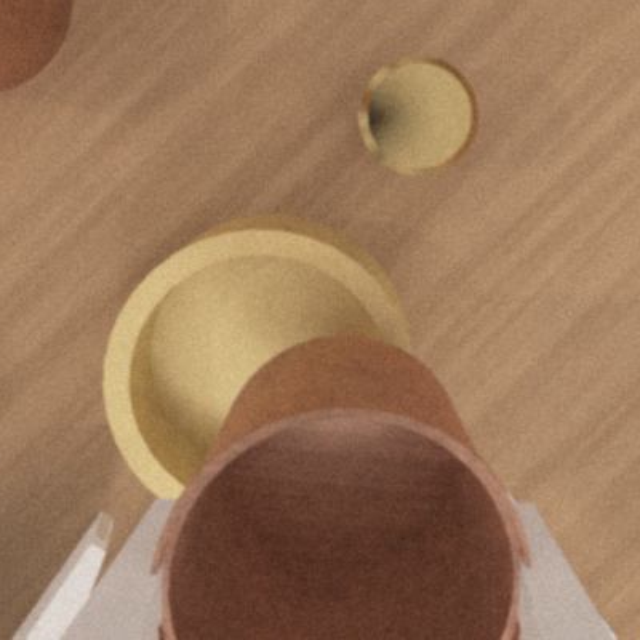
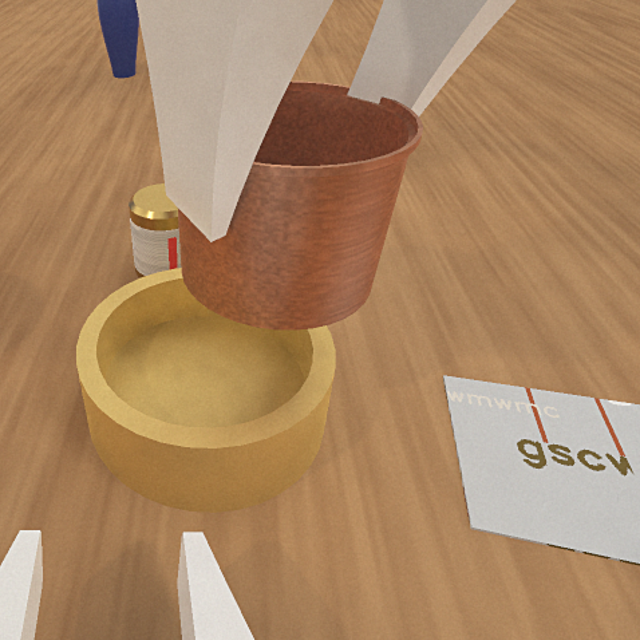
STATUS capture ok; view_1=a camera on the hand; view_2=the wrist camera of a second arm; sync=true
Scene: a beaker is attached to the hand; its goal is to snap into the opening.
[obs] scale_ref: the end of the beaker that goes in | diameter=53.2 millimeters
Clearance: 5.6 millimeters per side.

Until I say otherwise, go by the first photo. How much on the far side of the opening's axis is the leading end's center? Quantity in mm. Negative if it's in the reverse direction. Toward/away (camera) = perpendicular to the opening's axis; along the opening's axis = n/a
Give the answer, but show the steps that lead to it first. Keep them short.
The first photo: leading end at x=342, y=453, opening at x=260, y=383
The second photo: leading end at x=273, y=269, opening at x=202, y=340
Let g be the gap along the axis, d the offset away from the first photo's camera, and s the offset to the right in the first photo
s ≈ 21.9 mm
In the first photo it looks 8.1 mm out along the axis: 0.38 g + 0.91 d - 0.14 s = 8.1
In the second photo it looks 20.4 mm out along the axis: 0.73 g - 0.59 d + 0.35 s = 20.4
Solving: g = 20.5 mm, d = 3.7 mm
Answer: 3.7
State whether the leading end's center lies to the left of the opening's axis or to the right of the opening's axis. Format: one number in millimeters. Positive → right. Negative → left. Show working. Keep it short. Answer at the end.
Leading end at x=342, y=453, opening at x=260, y=383
Gap along the axis ≈ 20.5 mm
Pushed straight in, it lands at x=344, y=413
Its miss has a component of 88.3 px right
Scale that way ≈ 4.03 px/mm
Offset = 88.3 / 4.03 = 21.9 mm
Answer: 21.9
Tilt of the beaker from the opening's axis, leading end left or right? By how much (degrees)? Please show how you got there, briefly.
Leading end at x=342, y=453
30 mm back along its center line: x=343, y=535
If it were straight, that would be at x=338, y=535
The difference has a component of 4.7 px right
At about 5.65 px/mm, that's 4.7 / 5.65 = 0.8 mm
Its rear end leans asin(0.8 / 30) = 2° that way, so its leading end points left
Answer: left, 2 degrees
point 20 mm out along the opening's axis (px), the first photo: x=247, y=418
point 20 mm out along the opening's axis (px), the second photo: x=201, y=288
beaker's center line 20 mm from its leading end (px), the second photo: x=279, y=208
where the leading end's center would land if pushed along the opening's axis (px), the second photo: x=269, y=322
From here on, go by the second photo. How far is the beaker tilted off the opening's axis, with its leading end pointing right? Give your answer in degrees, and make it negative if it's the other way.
-1
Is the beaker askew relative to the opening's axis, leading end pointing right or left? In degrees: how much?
left, 1 degree
